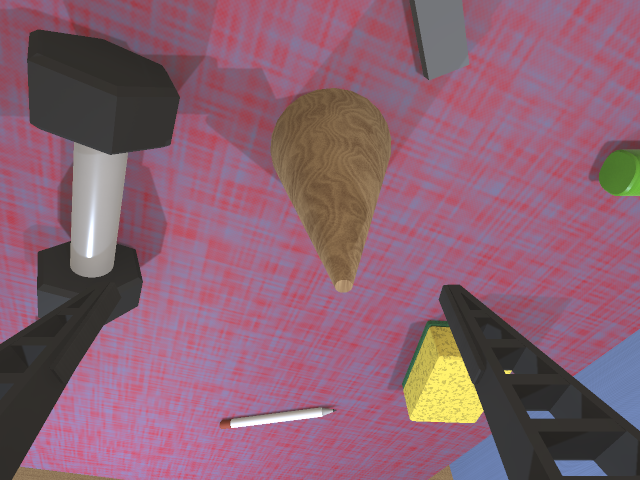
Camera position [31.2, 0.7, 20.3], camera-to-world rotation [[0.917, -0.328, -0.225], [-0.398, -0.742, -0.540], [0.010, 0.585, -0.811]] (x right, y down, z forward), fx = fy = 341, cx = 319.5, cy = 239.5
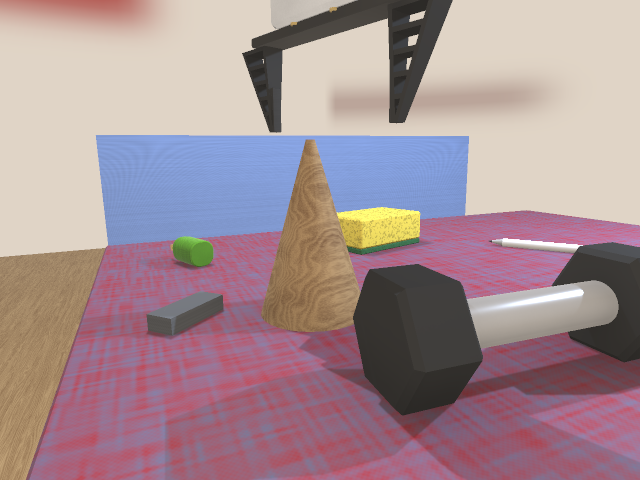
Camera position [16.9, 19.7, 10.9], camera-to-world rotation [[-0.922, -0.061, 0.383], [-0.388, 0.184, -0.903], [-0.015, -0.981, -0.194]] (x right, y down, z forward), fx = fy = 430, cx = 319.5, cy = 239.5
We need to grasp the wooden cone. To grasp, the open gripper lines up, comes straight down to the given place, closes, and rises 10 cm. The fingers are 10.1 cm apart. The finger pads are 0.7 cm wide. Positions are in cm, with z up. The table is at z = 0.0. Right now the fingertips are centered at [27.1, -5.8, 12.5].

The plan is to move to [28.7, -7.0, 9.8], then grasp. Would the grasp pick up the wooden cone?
Yes.

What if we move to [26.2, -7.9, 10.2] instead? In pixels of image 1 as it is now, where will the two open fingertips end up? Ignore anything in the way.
[165, 289] and [412, 290]

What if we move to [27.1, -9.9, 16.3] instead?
[159, 475] and [507, 474]

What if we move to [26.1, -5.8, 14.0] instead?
[65, 337] and [419, 339]

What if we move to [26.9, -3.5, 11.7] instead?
[74, 220] and [411, 224]

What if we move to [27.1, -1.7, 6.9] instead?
[111, 115] and [375, 119]

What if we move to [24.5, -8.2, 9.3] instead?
[145, 291] and [372, 293]

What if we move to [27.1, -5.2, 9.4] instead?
[146, 220] and [412, 222]
